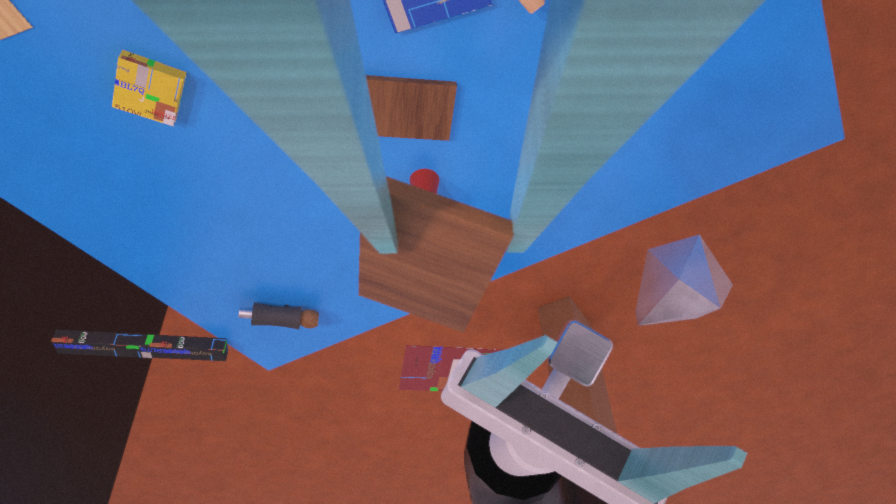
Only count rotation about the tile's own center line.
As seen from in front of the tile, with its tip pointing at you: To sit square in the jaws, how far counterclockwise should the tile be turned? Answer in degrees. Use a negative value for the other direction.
-18
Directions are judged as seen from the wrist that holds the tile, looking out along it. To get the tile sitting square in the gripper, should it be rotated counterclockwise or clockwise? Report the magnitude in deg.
counterclockwise, 18 degrees
